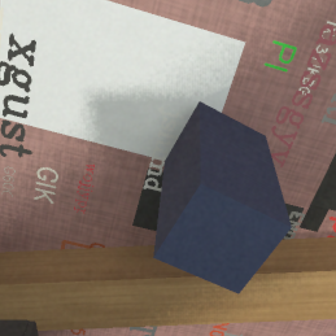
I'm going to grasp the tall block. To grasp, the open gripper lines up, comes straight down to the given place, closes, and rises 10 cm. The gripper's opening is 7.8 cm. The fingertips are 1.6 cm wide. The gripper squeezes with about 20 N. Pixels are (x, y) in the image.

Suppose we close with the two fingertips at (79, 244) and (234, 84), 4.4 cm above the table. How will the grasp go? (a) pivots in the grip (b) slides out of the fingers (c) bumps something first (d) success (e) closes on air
b
